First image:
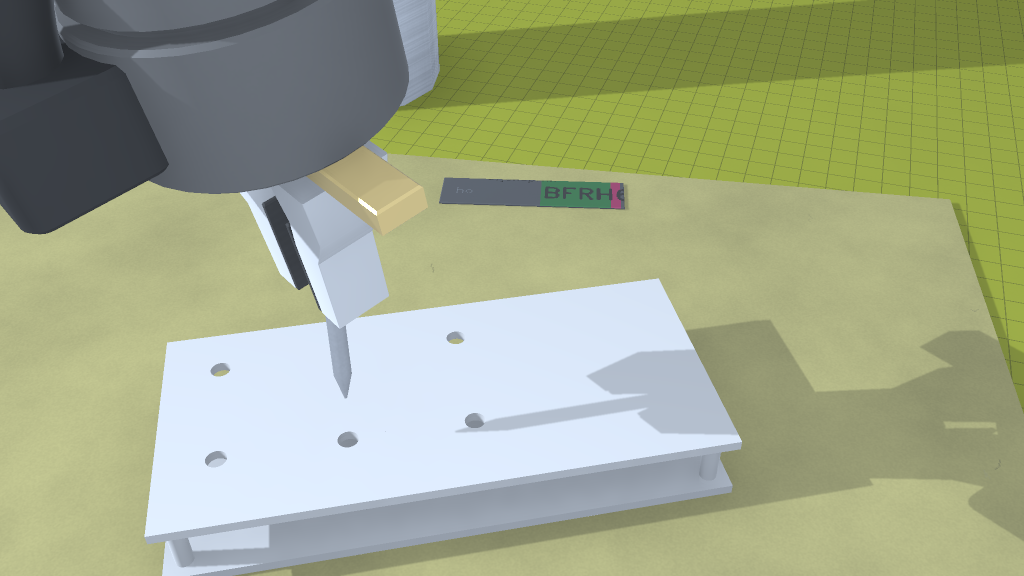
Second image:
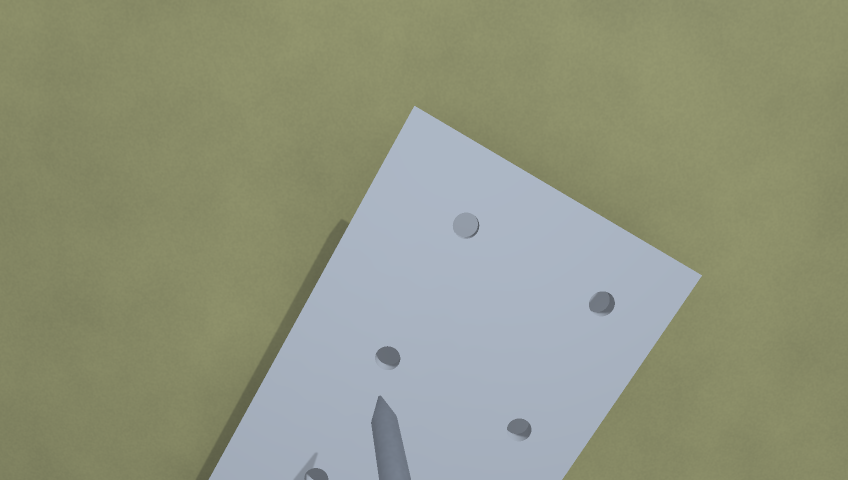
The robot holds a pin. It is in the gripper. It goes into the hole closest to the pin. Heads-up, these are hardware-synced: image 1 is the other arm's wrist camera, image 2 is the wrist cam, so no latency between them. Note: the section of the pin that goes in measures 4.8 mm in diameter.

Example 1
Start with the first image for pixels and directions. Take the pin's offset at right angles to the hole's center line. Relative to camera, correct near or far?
Near
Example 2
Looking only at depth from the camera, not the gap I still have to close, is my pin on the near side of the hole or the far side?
It's on the far side.
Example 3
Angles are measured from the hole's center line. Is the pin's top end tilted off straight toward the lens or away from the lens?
Away from the lens, 15 degrees.
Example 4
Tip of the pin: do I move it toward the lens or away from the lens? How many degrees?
Away from the lens, 15°
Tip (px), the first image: (345, 397)
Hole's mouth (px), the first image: (348, 439)
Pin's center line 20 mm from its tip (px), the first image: (336, 330)
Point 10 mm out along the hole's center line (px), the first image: (344, 414)
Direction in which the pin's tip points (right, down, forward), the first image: [0.05, 0.91, 0.40]
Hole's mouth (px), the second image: (387, 358)
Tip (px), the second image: (379, 397)
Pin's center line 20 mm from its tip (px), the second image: (394, 477)
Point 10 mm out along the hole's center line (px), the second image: (382, 378)
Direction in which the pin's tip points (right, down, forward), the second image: [-0.21, -0.28, 0.94]
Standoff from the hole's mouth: 15 mm
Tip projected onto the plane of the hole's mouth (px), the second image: (387, 363)
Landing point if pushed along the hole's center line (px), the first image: (352, 437)
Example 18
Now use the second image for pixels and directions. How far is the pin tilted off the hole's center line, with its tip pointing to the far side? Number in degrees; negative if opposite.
-5
